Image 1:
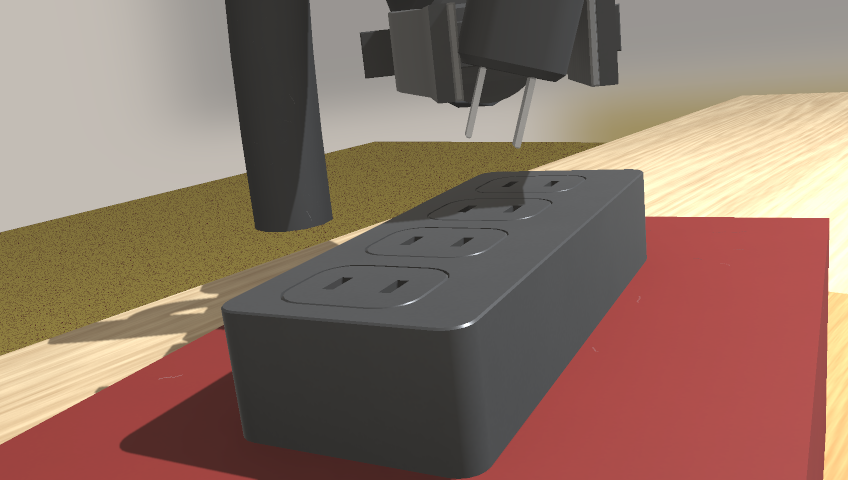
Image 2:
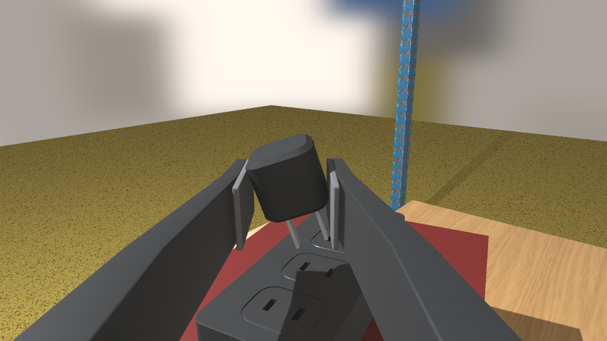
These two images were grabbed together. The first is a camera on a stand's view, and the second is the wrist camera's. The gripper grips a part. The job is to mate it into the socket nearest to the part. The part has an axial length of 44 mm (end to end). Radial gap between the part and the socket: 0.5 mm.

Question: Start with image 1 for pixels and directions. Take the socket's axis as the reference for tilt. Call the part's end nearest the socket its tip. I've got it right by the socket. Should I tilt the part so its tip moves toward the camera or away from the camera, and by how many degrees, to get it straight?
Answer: Tip away from the camera, 3°
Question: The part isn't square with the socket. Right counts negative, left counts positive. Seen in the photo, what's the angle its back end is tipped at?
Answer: -18°
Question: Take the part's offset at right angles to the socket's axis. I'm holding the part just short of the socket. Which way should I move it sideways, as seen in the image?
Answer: Left.
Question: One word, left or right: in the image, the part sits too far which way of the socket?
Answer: right
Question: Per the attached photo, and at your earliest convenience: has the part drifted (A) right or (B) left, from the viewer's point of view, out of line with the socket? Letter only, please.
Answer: A
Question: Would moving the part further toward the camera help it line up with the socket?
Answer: Yes
